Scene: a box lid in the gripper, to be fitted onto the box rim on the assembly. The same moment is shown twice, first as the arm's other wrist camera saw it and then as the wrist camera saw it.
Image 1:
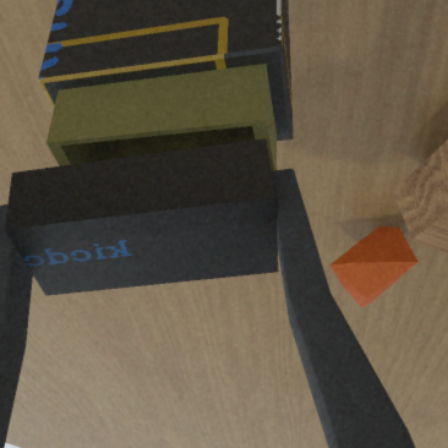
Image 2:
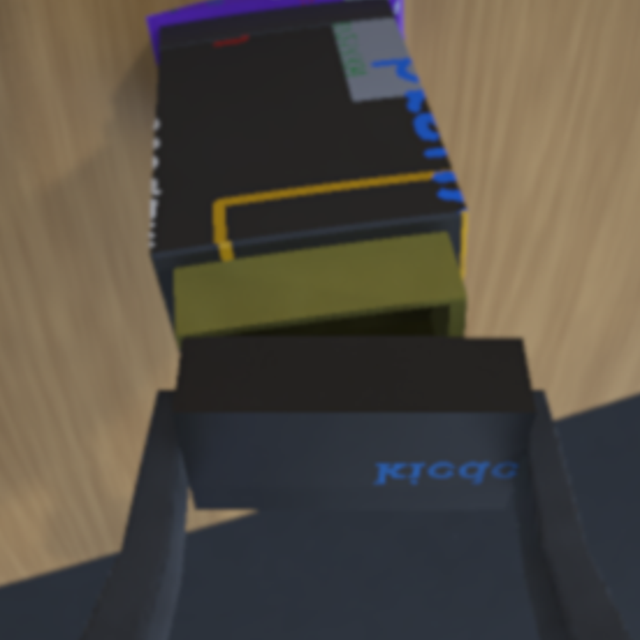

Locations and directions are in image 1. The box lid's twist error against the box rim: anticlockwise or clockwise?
The twist error is clockwise.
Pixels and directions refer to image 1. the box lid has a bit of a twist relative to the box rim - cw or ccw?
cw
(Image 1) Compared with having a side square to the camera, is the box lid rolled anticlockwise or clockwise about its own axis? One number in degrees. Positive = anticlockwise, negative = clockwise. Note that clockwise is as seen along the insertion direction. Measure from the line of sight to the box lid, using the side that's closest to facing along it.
9
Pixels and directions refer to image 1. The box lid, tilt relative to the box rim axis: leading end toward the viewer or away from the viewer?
Away
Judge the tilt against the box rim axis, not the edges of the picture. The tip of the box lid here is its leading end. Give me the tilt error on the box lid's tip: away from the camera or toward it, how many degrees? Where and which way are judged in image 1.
Away from the camera, 2°
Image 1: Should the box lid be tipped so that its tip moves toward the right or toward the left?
Its tip should move toward the right.
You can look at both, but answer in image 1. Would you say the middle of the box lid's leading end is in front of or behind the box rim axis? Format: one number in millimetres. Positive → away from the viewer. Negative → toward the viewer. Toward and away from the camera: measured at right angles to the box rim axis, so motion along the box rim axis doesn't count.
1
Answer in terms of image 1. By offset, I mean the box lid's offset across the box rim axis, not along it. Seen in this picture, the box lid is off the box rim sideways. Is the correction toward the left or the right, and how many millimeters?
Toward the right, 2 mm
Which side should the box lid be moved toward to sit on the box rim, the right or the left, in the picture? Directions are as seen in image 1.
right
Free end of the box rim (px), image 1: (163, 165)
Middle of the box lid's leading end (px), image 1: (146, 194)
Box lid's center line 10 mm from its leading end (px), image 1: (147, 239)
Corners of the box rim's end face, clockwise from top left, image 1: (46, 142), (266, 119), (277, 186), (79, 201)
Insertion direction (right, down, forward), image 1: [0.11, -0.83, 0.55]
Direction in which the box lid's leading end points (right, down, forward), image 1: [0.00, -0.81, 0.58]
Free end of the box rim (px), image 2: (326, 360)
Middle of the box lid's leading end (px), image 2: (351, 389)
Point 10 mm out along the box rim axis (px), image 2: (335, 415)
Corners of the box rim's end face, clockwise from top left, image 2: (174, 336), (467, 296), (461, 383), (200, 419)
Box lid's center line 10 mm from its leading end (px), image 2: (352, 448)
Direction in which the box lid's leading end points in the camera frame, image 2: [0.00, -0.81, 0.58]
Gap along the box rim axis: 6 mm
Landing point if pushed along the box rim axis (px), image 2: (345, 355)
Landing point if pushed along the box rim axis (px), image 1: (149, 167)
